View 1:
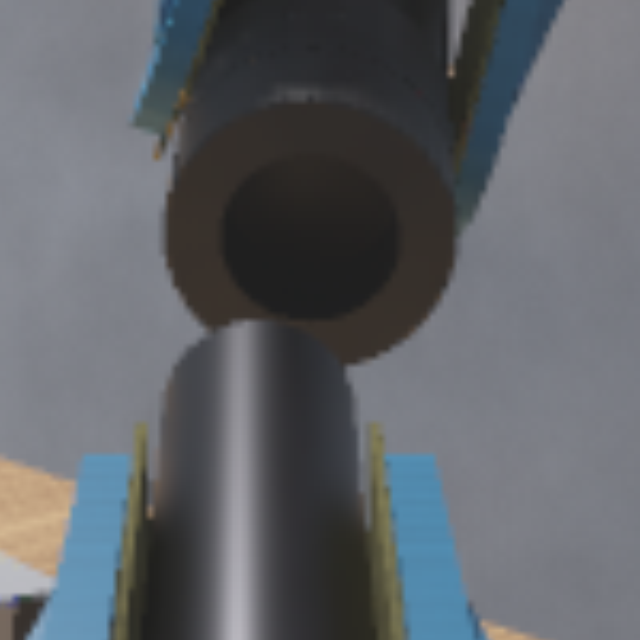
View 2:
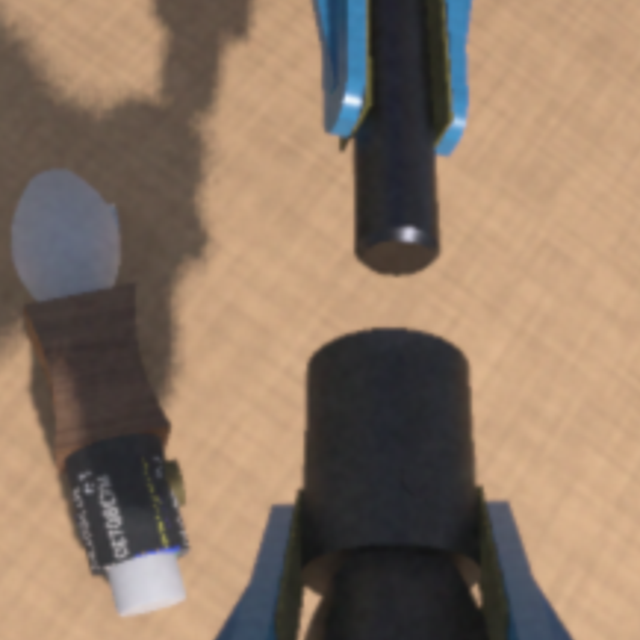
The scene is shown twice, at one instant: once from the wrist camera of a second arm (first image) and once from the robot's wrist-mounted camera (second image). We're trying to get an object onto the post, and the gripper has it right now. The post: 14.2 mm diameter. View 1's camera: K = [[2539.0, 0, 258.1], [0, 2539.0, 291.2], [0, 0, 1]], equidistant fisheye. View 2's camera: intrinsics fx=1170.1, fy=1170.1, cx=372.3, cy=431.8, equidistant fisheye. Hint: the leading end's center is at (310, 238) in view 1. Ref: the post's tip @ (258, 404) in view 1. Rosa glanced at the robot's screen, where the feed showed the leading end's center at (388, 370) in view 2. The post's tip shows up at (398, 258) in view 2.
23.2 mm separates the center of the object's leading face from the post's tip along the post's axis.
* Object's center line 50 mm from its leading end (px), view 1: (320, 49)
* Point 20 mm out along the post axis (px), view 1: (258, 313)
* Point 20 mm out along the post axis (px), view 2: (401, 370)
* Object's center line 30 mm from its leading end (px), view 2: (390, 560)
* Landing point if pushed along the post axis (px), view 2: (384, 237)
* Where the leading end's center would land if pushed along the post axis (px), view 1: (316, 335)
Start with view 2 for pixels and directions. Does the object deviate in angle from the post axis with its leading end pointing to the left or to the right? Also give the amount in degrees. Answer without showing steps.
0 degrees
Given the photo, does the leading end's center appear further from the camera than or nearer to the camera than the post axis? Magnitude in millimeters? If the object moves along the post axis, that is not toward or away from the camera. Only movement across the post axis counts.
Nearer, 6.5 mm
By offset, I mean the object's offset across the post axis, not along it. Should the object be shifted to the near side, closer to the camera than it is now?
No
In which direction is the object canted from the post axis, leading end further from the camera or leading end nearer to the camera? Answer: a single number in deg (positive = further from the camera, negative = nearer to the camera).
+5
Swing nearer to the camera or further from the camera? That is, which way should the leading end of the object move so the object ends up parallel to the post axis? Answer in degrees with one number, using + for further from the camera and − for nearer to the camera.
-5
